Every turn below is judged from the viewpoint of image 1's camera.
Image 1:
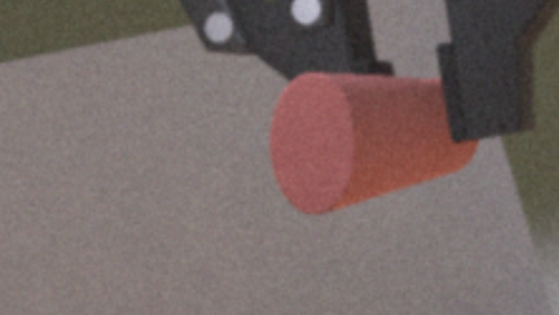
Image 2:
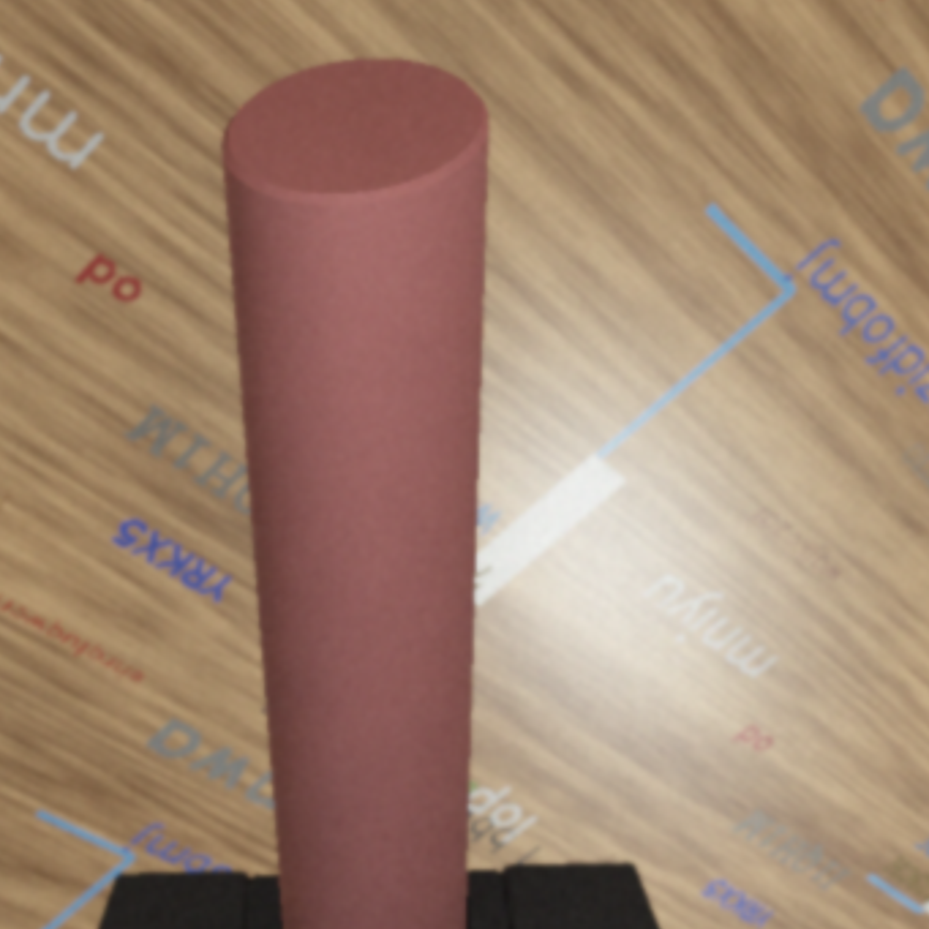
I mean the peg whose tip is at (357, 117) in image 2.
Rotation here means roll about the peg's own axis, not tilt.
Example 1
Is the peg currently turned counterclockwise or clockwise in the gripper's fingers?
clockwise
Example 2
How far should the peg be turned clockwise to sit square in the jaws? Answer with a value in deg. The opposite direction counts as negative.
-9.4
